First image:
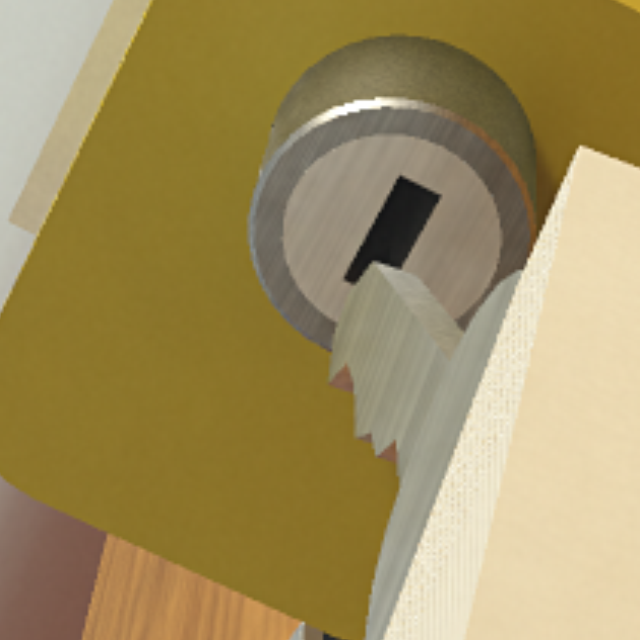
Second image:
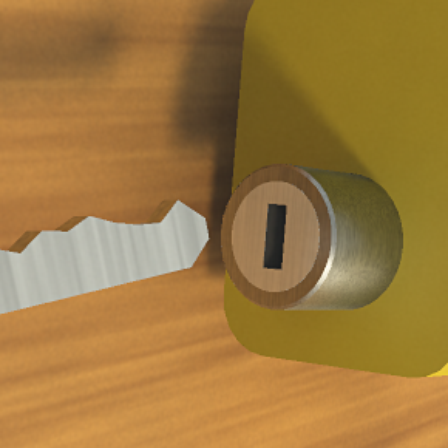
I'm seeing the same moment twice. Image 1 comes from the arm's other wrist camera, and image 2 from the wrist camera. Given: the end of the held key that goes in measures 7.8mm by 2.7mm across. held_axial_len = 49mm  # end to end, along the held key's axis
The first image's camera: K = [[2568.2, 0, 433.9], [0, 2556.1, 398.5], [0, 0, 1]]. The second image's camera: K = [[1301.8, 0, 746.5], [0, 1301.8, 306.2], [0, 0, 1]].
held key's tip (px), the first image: [363, 319]

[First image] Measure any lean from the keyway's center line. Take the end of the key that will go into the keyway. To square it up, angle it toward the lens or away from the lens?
Toward the lens
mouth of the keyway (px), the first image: [391, 237]
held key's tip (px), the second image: [199, 228]
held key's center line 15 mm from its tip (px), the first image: [408, 385]
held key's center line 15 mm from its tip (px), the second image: [78, 254]

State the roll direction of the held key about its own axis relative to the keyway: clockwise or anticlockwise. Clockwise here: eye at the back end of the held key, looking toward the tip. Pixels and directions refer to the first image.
anticlockwise
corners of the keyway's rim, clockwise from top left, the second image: [268, 203], [287, 205], [282, 270], [263, 267]
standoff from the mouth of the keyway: 13.2 mm
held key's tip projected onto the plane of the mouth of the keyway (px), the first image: [376, 235]
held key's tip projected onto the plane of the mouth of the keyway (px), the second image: [281, 234]
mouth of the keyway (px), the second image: [275, 236]
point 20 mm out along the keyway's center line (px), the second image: [145, 227]
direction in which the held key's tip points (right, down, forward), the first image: [-0.18, -0.26, 0.95]

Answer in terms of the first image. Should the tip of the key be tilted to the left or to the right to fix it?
The tip should be tilted to the right.

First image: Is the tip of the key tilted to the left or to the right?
The tip is tilted to the left.

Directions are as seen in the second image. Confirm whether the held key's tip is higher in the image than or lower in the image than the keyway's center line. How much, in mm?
higher, 0.3 mm

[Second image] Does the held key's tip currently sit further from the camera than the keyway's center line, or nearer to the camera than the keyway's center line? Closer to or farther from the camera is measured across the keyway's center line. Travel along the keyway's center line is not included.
nearer
